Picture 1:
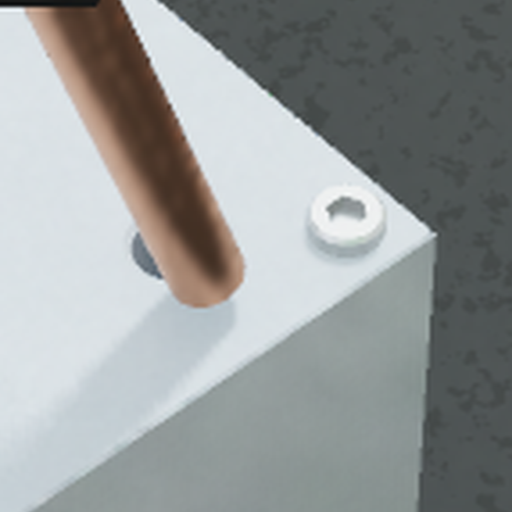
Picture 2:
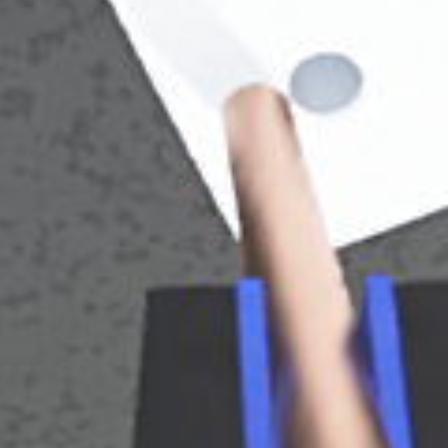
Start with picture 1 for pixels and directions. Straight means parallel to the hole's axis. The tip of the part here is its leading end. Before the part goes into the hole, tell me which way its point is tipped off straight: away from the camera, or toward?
Away
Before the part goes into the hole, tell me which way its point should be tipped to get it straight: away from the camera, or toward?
Toward
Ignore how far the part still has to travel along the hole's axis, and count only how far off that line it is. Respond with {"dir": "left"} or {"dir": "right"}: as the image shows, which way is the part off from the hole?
{"dir": "right"}
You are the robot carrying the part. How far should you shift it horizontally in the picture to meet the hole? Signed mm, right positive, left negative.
-3 mm
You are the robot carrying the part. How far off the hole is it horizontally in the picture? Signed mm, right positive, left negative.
+3 mm
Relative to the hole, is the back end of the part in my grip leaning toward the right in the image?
No
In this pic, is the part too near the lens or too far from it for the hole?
Too near
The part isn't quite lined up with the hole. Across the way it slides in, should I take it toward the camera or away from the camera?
away
